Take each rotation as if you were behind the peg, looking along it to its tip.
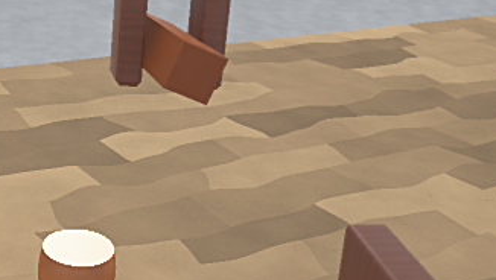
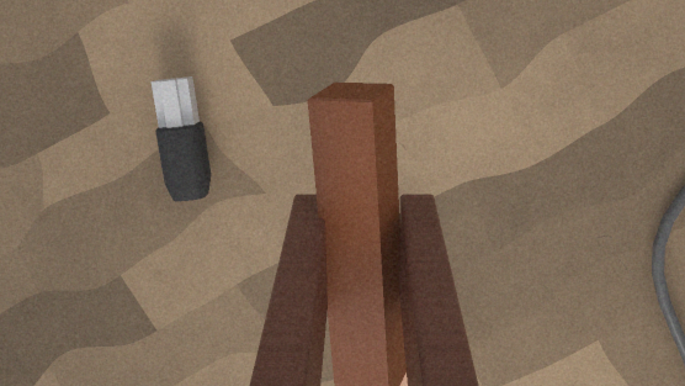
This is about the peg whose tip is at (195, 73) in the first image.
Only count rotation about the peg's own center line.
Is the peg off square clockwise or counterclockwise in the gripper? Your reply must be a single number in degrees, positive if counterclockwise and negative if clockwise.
+20
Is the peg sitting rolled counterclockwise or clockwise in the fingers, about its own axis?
Counterclockwise
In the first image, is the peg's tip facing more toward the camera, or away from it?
Toward
